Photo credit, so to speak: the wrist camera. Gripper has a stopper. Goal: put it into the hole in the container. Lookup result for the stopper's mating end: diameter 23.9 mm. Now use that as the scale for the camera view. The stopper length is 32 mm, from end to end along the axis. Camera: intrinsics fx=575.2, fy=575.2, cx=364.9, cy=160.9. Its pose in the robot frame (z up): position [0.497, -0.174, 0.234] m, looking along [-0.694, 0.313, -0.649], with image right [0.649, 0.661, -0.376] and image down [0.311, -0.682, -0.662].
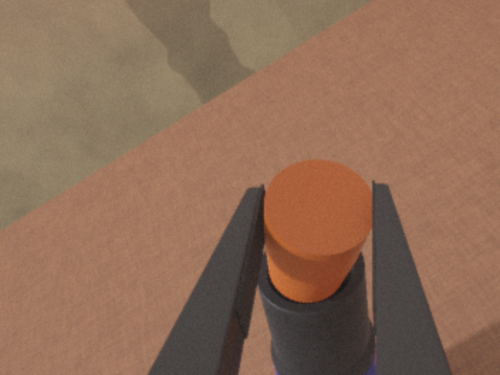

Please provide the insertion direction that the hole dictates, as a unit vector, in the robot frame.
[-0.19, -0.28, -0.94]

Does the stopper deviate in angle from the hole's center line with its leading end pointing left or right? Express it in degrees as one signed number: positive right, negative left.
-10

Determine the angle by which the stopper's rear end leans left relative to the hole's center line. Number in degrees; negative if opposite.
-10

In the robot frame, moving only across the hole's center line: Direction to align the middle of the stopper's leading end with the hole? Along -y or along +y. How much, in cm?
+y, 0.25 cm

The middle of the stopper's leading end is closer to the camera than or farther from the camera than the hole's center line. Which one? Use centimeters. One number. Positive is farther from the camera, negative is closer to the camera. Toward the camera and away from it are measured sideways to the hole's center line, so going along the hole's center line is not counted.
-0.35

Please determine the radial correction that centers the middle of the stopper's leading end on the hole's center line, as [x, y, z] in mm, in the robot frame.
[-2.5, 2.5, -0.2]

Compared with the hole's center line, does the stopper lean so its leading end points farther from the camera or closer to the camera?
farther

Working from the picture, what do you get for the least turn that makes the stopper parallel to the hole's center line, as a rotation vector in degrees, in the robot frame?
[1, -17, 5]

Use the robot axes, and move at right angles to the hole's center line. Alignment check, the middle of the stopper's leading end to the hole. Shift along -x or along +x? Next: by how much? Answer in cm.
-x, 0.25 cm

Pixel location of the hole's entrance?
x=310, y=267

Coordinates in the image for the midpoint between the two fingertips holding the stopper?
x=319, y=197

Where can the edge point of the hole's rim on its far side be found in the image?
x=304, y=235

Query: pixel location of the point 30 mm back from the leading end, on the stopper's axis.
x=319, y=208

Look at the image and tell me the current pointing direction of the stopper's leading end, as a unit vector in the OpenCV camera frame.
[-0.18, 0.58, 0.79]

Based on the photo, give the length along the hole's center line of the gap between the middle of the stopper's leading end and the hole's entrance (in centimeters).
0.48 cm

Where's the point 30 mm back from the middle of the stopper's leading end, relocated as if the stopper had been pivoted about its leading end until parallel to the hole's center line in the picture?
x=292, y=185

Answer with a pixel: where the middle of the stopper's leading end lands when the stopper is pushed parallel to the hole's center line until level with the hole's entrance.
x=309, y=277
